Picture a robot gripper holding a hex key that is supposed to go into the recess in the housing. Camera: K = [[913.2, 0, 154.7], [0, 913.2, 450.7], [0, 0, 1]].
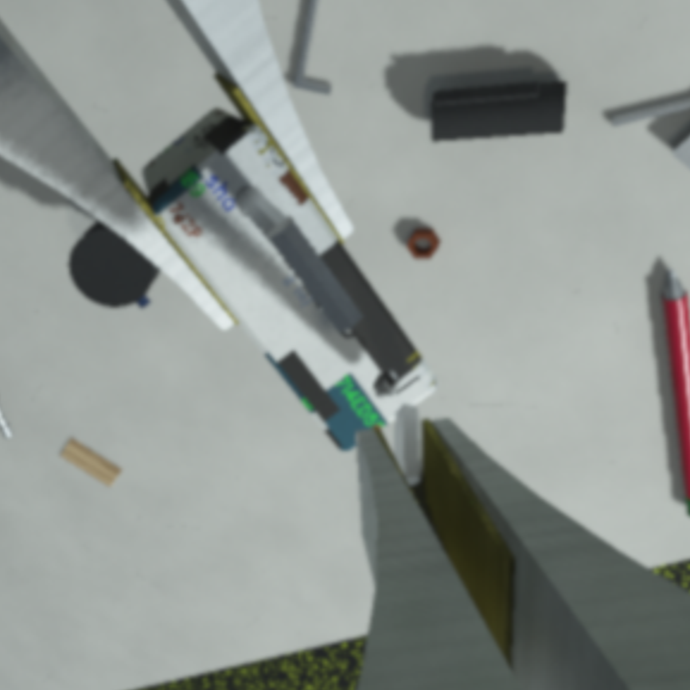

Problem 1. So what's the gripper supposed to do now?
Tilt the hex key's back end 17° right and 5° toward the bottom of the picture, pivoting on its tip. Roll it 15° counterclockwise, as seen from its back end. Move the hex key 1.8 mm left and 2.6 mm toward the top of the picture. Then guide it straight in.
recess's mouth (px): (384, 384)
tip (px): (407, 414)
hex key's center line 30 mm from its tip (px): (408, 470)
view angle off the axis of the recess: 26°
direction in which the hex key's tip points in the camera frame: [0.25, -0.31, 0.92]
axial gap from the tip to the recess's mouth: 9.0 mm
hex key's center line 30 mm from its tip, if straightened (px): (469, 488)
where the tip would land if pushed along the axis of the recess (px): (392, 397)
